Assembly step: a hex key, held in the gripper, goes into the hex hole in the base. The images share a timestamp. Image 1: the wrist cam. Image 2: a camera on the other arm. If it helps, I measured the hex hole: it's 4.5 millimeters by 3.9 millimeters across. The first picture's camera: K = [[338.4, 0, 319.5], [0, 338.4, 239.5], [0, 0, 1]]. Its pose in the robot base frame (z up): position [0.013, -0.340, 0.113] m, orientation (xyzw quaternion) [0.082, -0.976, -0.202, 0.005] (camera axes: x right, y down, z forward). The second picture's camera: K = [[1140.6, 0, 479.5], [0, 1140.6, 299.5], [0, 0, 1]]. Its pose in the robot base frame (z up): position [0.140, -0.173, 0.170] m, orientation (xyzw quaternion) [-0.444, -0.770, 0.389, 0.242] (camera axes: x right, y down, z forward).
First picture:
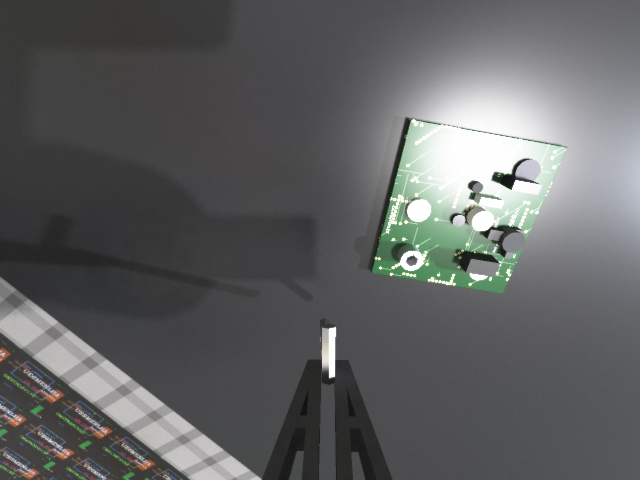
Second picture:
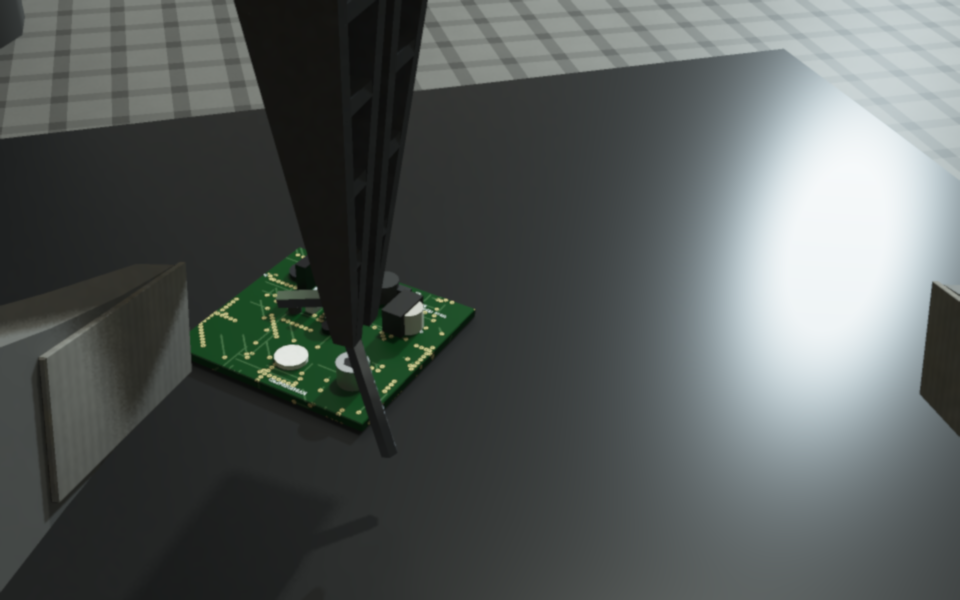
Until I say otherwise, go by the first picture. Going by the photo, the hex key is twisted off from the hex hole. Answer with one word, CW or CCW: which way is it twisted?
CCW
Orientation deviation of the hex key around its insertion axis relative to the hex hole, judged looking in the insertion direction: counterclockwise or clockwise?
counterclockwise
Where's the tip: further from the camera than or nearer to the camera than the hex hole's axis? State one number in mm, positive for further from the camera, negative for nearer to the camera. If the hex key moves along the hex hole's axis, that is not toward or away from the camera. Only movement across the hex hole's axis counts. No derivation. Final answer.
15.2
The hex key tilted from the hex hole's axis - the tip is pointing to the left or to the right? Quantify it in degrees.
left, 5.6°
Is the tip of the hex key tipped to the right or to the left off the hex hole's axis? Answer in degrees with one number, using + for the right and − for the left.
-5.6
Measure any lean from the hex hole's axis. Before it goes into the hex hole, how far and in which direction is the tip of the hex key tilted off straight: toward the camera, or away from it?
15.6° away from the camera
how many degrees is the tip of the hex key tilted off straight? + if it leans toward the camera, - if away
-15.6°
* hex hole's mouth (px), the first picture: [411, 260]
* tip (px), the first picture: [324, 322]
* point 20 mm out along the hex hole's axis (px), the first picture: [427, 292]
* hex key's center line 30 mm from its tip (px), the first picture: [327, 362]
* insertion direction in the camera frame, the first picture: [0.02, -0.40, 0.92]
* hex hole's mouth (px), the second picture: [352, 361]
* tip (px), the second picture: [389, 453]
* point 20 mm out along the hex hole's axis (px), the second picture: [349, 289]
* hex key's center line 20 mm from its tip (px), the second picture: [361, 369]
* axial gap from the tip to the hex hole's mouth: 5.4 mm
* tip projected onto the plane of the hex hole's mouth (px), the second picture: [389, 473]
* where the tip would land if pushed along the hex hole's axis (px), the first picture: [324, 313]
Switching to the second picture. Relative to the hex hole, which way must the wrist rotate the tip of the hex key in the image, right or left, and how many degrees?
Left, 13.7 degrees
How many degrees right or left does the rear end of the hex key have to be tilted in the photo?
13.7° right.
